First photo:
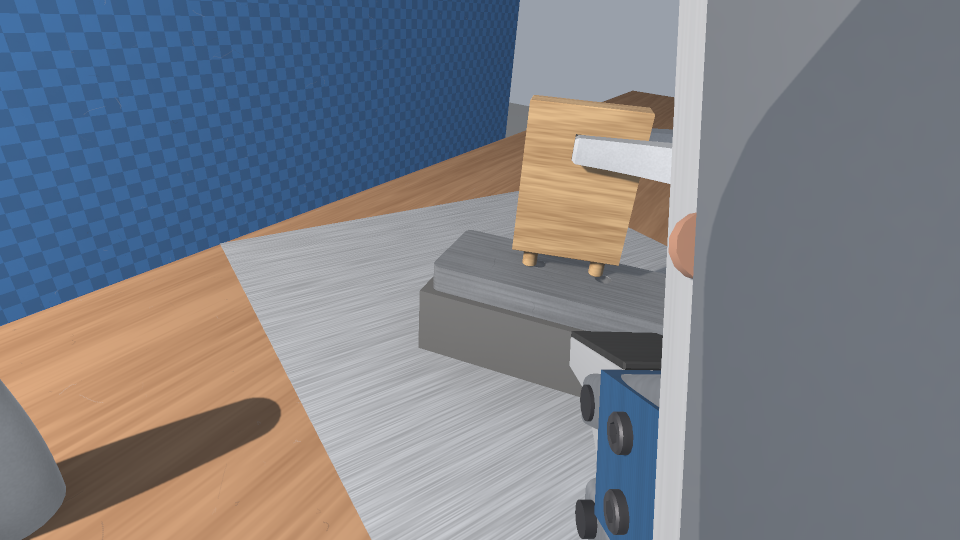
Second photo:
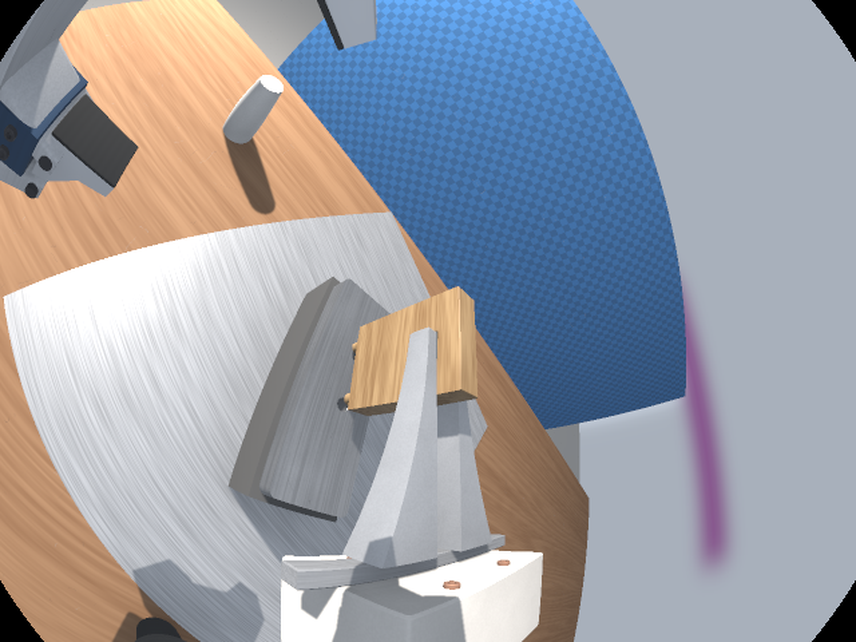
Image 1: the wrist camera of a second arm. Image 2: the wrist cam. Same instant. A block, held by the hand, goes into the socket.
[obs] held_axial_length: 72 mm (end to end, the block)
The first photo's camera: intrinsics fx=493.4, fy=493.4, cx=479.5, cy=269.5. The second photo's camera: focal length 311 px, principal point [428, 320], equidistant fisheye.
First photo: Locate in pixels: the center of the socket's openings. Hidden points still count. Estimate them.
[570, 271]

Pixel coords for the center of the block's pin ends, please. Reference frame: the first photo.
[561, 268]

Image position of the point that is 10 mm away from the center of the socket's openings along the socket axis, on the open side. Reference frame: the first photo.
[573, 251]

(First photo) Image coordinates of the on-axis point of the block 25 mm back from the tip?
[571, 217]

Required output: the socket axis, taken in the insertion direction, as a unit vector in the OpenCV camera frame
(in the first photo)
[-0.08, 0.87, 0.49]

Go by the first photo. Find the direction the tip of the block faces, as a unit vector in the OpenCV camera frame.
[-0.08, 0.87, 0.48]

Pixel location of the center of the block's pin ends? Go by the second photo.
[352, 373]

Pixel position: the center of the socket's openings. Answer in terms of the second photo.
[350, 379]

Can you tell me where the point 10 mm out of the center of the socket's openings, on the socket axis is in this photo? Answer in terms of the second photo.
[362, 376]

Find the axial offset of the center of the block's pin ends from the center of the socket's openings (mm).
0.2

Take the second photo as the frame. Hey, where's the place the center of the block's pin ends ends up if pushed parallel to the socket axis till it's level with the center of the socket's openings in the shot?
[351, 373]

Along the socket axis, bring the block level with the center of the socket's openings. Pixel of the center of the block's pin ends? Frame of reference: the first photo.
[561, 269]

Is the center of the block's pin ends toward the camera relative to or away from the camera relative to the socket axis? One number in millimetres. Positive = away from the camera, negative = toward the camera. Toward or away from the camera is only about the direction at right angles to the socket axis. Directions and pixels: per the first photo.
0.2

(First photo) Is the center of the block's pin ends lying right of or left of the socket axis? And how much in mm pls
3.7 mm left

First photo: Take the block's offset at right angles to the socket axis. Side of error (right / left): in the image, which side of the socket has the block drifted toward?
Left

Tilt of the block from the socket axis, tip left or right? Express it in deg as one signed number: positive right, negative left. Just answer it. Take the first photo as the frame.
0.3

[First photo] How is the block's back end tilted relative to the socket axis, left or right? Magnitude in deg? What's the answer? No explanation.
0.3° left

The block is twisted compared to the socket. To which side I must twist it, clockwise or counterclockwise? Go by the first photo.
Clockwise
